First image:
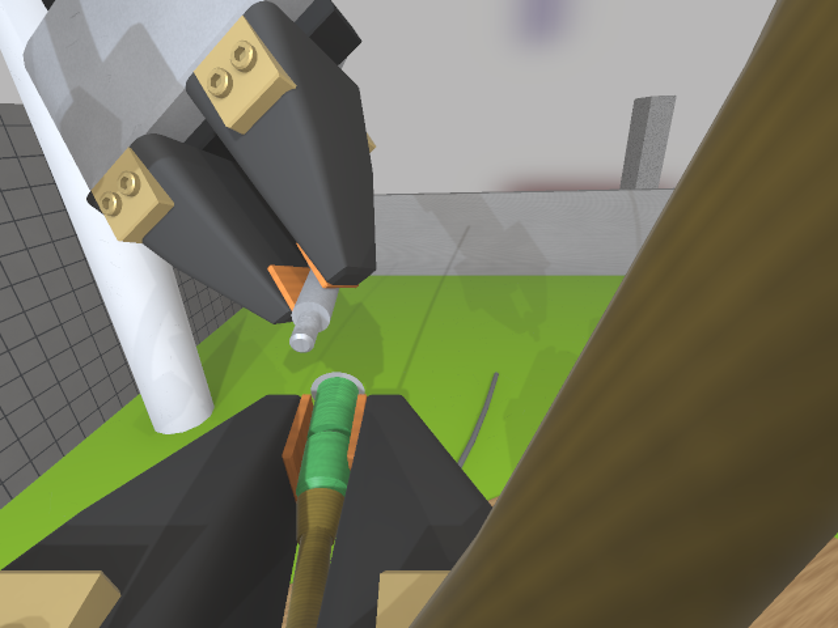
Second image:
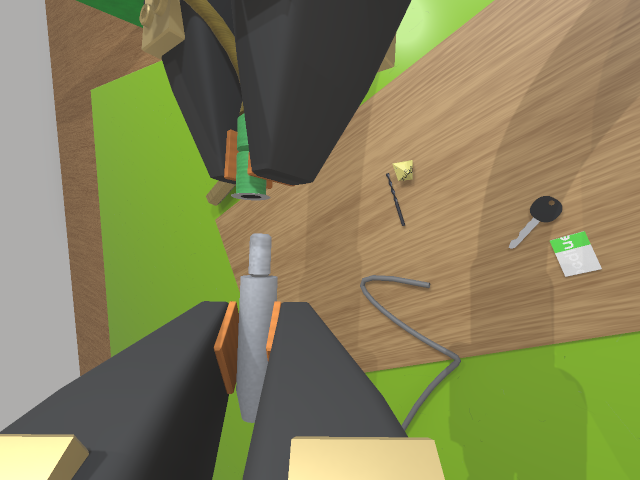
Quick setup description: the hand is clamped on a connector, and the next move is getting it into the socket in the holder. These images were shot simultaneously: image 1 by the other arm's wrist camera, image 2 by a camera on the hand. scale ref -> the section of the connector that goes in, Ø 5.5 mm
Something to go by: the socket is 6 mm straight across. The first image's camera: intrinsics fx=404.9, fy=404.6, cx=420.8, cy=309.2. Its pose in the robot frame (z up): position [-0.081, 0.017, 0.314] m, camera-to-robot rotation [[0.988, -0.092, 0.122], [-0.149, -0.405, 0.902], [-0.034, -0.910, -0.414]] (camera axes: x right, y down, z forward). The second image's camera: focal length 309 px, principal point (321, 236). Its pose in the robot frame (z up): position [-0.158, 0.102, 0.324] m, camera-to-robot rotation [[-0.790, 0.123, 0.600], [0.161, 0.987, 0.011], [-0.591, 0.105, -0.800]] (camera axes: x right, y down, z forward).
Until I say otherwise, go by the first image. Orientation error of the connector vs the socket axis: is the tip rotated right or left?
left
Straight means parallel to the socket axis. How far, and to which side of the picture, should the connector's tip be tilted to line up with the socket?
2.2° to the right
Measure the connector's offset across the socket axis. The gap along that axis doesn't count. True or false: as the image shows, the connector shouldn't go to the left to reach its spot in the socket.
True
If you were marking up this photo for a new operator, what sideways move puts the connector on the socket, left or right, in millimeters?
Right, 9.7 mm
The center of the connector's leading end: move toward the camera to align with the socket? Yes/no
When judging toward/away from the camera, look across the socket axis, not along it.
no
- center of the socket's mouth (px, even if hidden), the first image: (337, 392)
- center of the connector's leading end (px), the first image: (300, 345)
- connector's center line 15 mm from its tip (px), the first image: (314, 309)
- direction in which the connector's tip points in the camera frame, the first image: [0.03, 0.55, -0.84]
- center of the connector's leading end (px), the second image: (260, 233)
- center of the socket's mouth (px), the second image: (251, 196)
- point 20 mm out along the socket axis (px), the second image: (249, 266)
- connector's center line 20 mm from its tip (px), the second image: (258, 311)
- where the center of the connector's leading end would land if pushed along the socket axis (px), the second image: (261, 190)
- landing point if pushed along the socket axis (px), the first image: (290, 380)
